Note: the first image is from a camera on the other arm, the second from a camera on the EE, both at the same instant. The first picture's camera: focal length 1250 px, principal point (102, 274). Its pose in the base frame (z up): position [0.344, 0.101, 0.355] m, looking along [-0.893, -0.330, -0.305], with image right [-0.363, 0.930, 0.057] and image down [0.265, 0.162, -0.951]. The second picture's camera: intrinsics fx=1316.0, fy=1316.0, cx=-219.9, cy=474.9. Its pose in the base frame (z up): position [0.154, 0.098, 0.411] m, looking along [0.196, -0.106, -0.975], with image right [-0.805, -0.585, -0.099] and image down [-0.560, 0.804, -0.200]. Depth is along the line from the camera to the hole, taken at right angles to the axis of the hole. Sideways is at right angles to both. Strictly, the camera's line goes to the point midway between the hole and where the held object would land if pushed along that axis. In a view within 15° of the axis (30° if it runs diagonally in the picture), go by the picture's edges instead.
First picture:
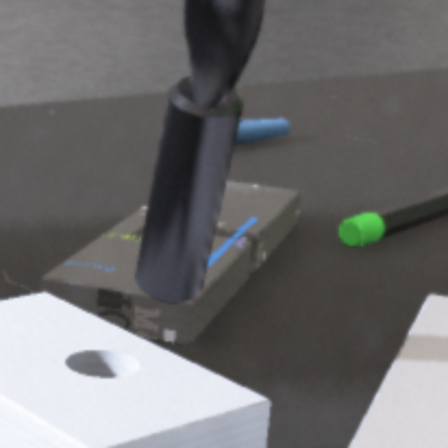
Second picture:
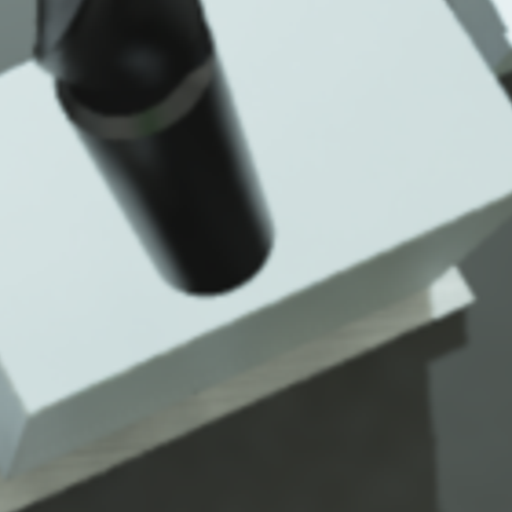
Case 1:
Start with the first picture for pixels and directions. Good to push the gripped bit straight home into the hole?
Not yet. Swing the gripped bit's upper end 5° left and 20° away from the camera, pivoting on its lower end. Shift the gripped bit 10 mm left and 2 mm toward the camera. Then push it straight in.
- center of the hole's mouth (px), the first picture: (102, 363)
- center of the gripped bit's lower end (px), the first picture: (168, 285)
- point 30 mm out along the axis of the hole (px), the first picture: (112, 188)
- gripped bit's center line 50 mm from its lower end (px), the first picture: (223, 8)
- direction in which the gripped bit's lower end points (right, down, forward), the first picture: [-0.12, 0.78, 0.62]
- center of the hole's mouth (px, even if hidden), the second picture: (189, 202)
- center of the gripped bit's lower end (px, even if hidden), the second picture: (213, 244)
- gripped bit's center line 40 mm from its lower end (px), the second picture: (118, 34)
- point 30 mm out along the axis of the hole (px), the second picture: (262, 57)
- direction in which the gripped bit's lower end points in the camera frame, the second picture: [0.45, 0.20, 0.87]
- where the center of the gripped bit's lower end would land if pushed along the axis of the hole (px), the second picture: (183, 293)
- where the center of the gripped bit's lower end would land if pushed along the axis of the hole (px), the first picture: (162, 363)
